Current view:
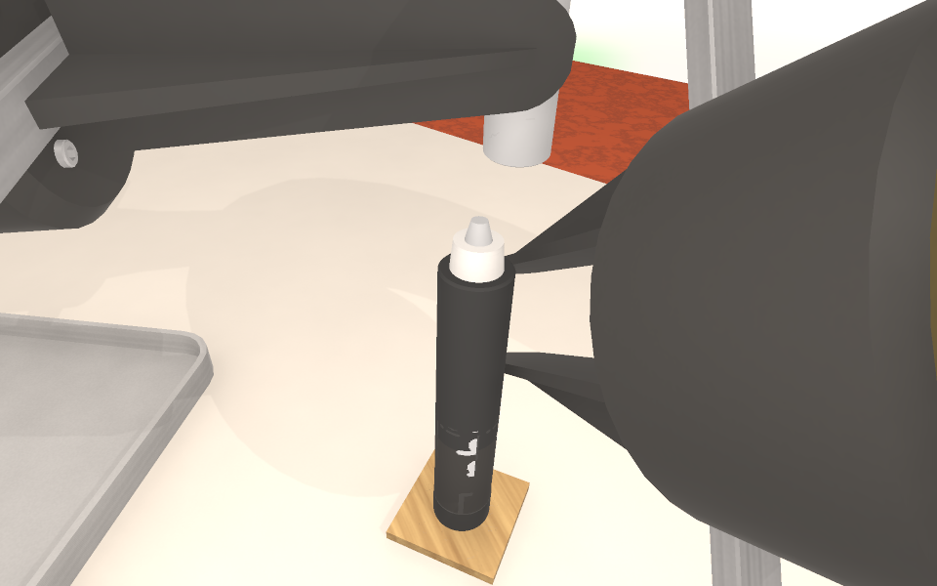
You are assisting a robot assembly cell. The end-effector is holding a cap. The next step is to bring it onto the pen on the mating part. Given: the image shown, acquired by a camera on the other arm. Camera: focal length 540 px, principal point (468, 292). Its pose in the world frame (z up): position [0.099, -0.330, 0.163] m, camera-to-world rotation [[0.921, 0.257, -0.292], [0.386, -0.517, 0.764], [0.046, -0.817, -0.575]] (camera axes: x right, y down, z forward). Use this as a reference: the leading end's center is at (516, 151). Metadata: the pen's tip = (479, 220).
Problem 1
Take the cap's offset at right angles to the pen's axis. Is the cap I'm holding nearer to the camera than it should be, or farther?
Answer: It's farther than it should be.

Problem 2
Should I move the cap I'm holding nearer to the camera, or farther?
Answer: I should move it nearer.

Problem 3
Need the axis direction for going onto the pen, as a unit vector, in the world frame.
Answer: [0.00, 0.00, -1.00]

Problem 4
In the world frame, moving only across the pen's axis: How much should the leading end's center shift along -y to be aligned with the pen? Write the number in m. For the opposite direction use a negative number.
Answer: 0.0250

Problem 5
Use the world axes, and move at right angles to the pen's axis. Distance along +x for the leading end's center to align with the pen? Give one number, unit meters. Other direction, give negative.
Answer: 0.0007

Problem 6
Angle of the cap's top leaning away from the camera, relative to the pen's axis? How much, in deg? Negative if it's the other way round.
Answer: -6.8

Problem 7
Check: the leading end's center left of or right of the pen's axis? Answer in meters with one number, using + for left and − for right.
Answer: -0.0071

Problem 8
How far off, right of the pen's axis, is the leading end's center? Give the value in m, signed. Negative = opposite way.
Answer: 0.0071

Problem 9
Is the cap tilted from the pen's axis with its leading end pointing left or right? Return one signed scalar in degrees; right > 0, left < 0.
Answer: 0.9

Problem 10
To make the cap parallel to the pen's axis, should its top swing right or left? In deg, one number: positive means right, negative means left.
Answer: 0.9

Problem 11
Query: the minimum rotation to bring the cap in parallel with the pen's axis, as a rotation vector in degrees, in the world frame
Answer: [-7, -1, 0]

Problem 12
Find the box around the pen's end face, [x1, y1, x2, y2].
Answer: [471, 216, 488, 224]

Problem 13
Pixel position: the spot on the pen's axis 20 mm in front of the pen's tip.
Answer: (485, 128)

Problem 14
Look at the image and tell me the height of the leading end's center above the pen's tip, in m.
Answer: 0.0071 m

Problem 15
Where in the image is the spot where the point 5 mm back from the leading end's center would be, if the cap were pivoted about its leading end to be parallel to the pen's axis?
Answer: (518, 131)

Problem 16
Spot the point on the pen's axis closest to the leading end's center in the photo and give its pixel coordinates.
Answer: (481, 189)

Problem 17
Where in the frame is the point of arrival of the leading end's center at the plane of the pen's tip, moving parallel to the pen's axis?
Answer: (513, 178)
